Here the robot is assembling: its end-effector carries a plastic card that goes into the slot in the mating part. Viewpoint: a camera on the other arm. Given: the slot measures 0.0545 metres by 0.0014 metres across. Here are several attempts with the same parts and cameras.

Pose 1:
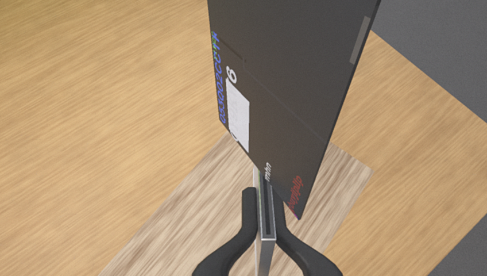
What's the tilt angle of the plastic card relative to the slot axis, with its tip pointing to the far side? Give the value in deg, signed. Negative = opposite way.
2
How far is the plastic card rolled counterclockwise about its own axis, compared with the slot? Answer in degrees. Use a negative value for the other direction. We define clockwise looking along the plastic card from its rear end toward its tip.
31
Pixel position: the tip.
(253, 161)
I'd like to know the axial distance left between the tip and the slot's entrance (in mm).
1.0 mm

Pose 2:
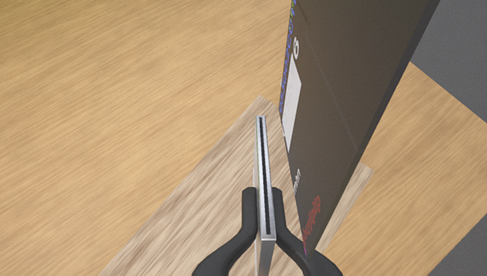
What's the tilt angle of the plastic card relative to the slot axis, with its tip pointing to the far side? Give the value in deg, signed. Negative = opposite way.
0
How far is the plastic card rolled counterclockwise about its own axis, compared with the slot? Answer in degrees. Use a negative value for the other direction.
1
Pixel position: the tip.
(290, 165)
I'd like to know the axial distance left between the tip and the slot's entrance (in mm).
15.1 mm
